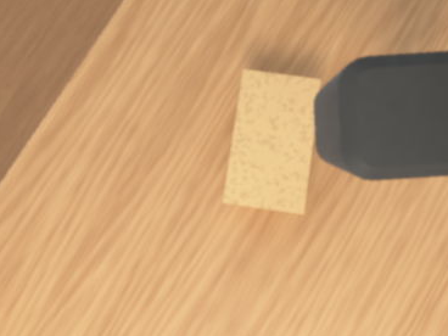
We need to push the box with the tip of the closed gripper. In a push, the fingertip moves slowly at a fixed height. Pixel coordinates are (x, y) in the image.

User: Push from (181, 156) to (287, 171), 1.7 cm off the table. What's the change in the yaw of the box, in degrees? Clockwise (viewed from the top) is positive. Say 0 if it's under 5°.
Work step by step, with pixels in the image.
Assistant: In the image, it goes mostly right.
The center of mass is at (272, 143).
The push's line passes below the center of mass.
Pushing right, below the center of mass, turns it counterclockwise.
Answer: -42
